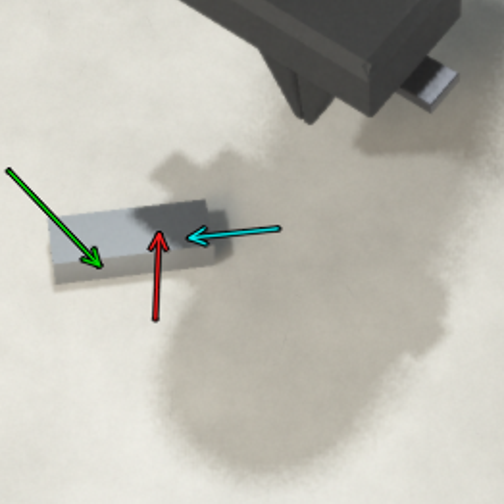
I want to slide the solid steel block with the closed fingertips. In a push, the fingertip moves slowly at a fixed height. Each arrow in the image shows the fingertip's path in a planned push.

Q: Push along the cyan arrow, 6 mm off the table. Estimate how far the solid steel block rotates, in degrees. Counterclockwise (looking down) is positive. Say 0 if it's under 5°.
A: 0
